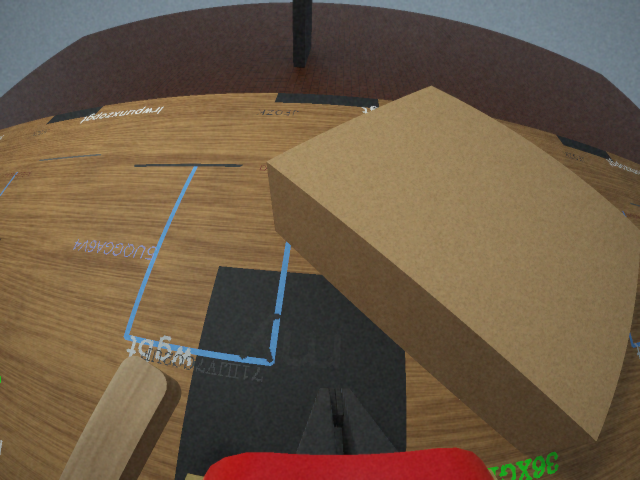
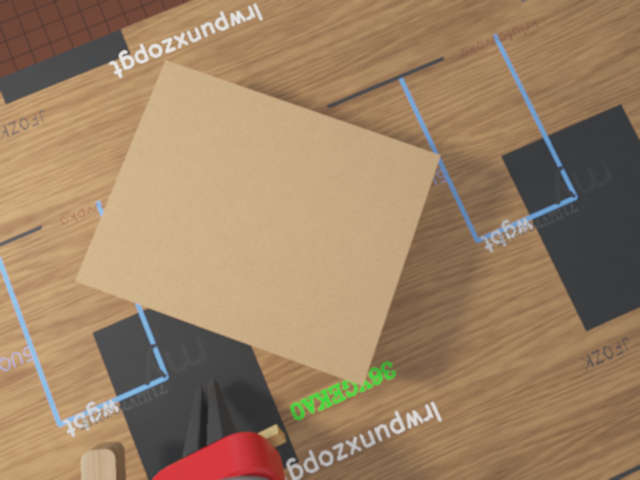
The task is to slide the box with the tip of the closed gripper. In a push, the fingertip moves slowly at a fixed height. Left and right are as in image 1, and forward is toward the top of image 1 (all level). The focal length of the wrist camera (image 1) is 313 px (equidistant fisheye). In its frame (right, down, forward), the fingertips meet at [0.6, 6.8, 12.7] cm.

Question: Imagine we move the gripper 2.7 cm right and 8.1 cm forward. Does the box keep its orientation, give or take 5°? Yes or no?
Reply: No

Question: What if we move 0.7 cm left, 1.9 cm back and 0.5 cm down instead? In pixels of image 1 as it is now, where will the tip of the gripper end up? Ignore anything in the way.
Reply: [318, 436]

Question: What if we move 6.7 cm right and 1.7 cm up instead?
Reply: [488, 374]

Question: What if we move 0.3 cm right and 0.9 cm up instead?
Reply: [342, 390]

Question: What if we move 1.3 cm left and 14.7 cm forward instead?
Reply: [310, 169]
